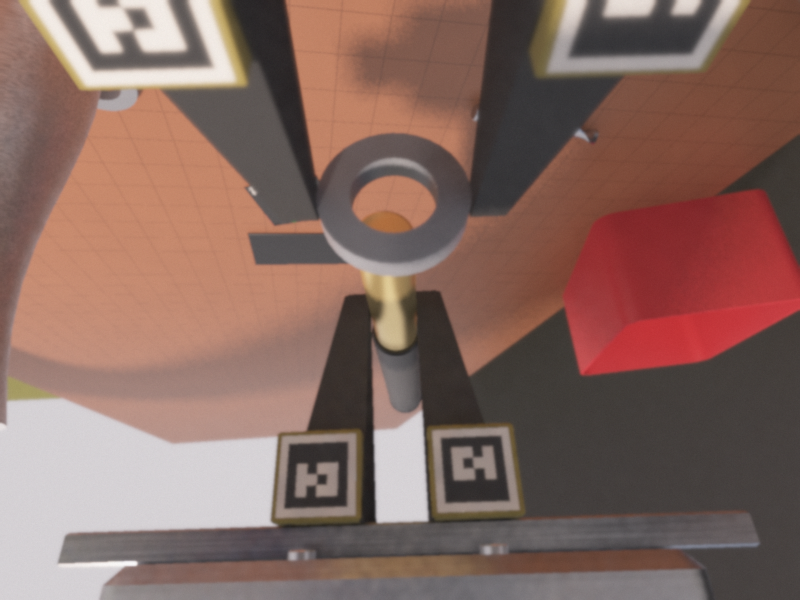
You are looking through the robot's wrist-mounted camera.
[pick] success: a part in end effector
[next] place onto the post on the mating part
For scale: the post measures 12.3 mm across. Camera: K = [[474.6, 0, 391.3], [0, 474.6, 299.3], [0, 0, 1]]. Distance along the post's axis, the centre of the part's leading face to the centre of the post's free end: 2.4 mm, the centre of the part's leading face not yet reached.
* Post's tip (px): (383, 235)
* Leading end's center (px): (394, 210)
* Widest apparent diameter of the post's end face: 54 px
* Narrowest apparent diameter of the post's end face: 46 px
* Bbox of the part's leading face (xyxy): [321, 151, 467, 276]
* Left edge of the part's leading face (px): (321, 217)
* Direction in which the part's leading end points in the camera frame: [0.02, 0.38, 0.93]
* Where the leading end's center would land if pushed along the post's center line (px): (394, 217)
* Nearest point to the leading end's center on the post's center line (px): (382, 228)
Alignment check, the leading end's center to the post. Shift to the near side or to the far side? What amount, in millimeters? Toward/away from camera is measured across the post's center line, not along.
Near side, 4 mm
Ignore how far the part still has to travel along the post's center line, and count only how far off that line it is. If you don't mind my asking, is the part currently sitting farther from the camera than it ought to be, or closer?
farther
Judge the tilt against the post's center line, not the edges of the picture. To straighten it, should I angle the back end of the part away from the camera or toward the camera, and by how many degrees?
Away from the camera, 2 degrees
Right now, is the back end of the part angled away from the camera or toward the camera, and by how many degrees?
Toward the camera, 2 degrees
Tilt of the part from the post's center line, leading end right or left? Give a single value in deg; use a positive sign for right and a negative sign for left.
-2
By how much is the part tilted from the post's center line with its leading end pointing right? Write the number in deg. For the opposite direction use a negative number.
-2
